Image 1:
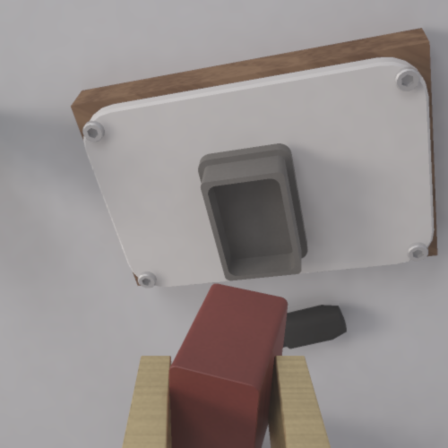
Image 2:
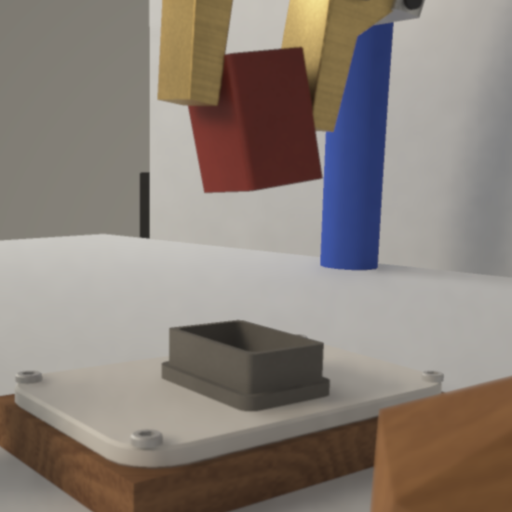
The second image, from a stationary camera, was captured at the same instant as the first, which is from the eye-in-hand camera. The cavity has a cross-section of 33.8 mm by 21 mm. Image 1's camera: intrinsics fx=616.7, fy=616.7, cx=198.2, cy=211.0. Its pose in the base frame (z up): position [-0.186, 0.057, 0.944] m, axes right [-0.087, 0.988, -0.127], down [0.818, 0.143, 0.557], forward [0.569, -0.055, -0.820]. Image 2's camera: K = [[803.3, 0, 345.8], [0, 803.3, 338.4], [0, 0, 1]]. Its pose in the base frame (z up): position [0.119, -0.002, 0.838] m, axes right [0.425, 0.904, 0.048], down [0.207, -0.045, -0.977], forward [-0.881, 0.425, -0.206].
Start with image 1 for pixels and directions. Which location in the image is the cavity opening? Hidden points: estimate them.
(252, 230)

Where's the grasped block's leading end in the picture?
(245, 339)

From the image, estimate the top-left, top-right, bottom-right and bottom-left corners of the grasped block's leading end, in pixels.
(211, 281), (288, 297), (277, 393), (207, 376)

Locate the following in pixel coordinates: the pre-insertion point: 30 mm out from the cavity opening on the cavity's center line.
(246, 297)

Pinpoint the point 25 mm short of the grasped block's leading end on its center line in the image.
(217, 413)

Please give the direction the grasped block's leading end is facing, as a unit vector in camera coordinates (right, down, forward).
[0.31, -0.48, 0.82]

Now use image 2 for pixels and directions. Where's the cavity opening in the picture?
(244, 335)

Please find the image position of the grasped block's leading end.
(261, 186)

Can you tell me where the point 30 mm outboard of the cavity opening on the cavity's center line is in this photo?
(247, 220)

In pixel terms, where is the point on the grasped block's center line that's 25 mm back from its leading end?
(243, 80)

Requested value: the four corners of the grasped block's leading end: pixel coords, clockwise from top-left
(202, 193), (269, 181), (325, 178), (251, 191)

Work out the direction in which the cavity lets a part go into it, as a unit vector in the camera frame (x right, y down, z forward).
[-0.05, 0.98, 0.21]

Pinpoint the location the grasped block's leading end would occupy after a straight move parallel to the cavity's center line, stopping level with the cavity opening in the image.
(257, 340)

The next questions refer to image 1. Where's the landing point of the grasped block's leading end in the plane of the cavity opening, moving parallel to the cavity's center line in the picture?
(253, 247)

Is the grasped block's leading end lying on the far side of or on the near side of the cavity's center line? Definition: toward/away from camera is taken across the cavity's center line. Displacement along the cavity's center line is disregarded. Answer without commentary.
far side

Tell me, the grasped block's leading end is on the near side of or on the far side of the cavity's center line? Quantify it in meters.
far side, 0.006 m

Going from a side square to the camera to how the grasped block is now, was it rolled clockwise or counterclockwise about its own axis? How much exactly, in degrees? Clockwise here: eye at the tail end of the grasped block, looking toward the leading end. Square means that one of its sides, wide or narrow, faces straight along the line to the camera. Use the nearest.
counterclockwise, 12°

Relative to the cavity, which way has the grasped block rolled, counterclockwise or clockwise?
clockwise

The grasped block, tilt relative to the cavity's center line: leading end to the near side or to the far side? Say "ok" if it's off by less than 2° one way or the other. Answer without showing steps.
far side

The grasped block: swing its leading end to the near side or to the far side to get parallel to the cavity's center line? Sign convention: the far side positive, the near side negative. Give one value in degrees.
-3

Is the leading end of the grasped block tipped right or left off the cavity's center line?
right

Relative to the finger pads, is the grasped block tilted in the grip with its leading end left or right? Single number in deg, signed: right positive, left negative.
18

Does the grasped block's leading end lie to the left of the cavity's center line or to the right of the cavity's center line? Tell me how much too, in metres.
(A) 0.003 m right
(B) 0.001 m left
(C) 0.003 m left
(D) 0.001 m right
D

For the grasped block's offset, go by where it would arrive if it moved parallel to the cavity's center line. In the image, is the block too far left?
No

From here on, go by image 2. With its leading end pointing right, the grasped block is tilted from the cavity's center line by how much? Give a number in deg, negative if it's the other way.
11

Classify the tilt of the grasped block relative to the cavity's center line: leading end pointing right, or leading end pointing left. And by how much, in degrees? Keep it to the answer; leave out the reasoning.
right, 11°
